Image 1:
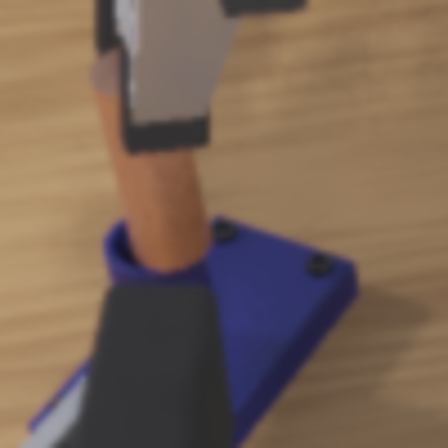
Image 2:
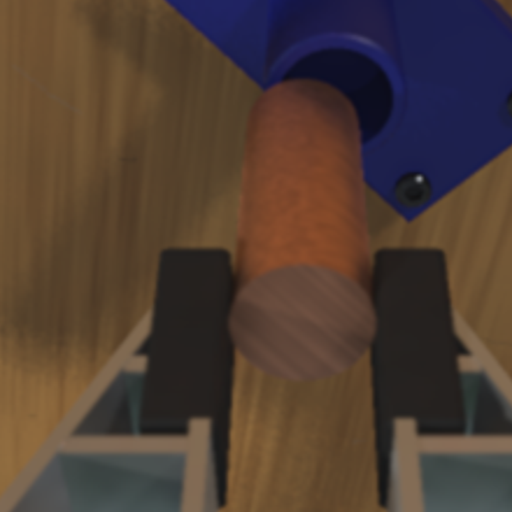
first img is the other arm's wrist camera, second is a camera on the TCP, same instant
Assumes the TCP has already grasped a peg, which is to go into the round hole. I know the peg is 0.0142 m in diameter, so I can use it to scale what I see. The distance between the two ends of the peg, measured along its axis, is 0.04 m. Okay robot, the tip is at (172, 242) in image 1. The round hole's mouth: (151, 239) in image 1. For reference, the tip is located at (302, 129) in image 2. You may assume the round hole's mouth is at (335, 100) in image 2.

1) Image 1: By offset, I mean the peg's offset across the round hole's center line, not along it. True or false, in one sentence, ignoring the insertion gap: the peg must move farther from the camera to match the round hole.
True, it must move farther from the camera.

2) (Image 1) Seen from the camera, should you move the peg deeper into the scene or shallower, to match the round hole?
Deeper

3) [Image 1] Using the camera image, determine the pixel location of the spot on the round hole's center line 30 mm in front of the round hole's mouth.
(125, 112)

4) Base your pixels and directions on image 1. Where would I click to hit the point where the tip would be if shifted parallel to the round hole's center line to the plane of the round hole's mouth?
(174, 249)

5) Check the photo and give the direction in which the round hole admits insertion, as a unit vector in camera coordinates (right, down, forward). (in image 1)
[0.02, 0.73, 0.68]

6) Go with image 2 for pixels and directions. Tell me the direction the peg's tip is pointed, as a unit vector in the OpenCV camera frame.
[0.00, -0.53, 0.85]

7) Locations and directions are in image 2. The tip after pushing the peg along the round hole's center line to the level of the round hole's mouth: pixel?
(302, 123)

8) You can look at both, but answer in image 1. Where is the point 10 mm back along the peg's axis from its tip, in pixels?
(163, 202)

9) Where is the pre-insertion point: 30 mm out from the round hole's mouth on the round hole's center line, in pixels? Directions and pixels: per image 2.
(341, 237)

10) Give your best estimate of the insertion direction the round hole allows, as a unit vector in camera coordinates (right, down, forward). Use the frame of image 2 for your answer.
[0.00, -0.55, 0.83]

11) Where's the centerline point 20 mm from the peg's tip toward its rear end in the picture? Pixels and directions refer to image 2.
(302, 214)

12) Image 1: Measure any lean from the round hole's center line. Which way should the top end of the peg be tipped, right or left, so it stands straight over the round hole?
It should be tipped right.

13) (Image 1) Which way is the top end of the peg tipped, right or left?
It's tipped left.

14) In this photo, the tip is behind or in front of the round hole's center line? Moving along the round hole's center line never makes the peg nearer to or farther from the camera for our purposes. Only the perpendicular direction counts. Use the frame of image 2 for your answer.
behind

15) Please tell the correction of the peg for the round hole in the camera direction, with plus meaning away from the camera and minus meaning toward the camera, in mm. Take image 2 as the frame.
-3.2 mm
